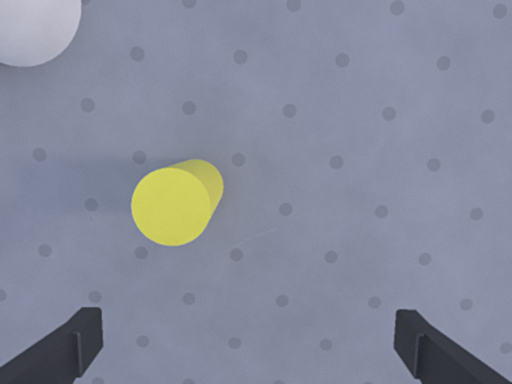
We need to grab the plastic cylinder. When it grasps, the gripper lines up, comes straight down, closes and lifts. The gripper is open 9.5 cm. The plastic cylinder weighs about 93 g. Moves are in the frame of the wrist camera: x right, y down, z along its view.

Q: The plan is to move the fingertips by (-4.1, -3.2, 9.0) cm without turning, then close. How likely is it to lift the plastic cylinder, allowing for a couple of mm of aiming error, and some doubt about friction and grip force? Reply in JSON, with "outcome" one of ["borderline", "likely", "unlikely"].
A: {"outcome": "likely"}

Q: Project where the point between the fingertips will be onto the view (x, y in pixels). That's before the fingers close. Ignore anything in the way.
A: (180, 214)

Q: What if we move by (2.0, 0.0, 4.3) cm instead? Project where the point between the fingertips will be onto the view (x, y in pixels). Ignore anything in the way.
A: (295, 291)

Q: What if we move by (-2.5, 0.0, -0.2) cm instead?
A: (172, 331)
